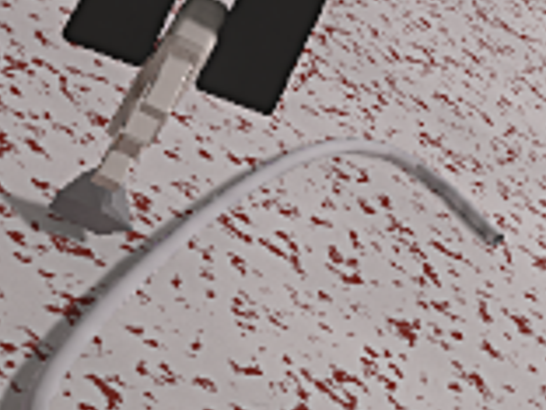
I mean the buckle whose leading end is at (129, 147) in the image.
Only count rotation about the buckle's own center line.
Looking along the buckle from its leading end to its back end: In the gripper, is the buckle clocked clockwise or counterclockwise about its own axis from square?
clockwise
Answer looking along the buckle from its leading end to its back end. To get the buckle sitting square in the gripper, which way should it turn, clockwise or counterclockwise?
counterclockwise
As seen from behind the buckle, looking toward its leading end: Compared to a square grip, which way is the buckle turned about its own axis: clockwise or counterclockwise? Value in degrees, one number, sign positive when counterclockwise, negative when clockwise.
6
